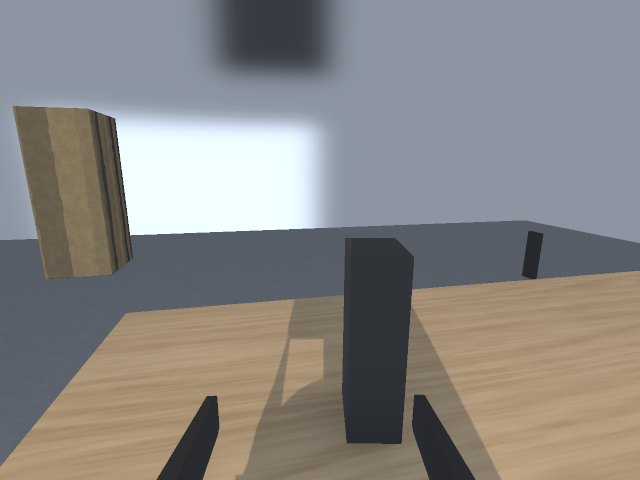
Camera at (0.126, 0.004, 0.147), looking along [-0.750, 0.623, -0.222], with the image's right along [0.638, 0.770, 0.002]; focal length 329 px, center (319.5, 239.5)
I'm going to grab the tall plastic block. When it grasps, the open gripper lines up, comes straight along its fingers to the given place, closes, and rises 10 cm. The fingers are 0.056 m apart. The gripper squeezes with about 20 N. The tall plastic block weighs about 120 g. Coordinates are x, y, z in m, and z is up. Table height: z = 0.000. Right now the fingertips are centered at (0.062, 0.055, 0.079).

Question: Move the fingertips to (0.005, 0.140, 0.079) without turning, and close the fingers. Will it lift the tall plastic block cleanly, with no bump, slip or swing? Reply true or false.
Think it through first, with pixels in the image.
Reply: Open fingertips: (319, 285) and (416, 285)
Their height above the table: 0.079 m
Way in: clear.
The fingers overlap it by 0.031 m from their tips.
Width at the pads: 0.029 m
Once gripped, the pads press on it head-on.
Weight: about 120 g
Center of mass: (372, 336)
The pads can hold that.
Answer: true

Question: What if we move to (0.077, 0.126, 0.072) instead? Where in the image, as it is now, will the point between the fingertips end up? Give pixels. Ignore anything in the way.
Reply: (479, 362)

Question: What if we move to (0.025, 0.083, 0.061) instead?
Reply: (311, 366)

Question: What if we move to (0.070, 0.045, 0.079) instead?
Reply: (305, 443)

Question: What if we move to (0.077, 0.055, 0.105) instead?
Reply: (353, 348)
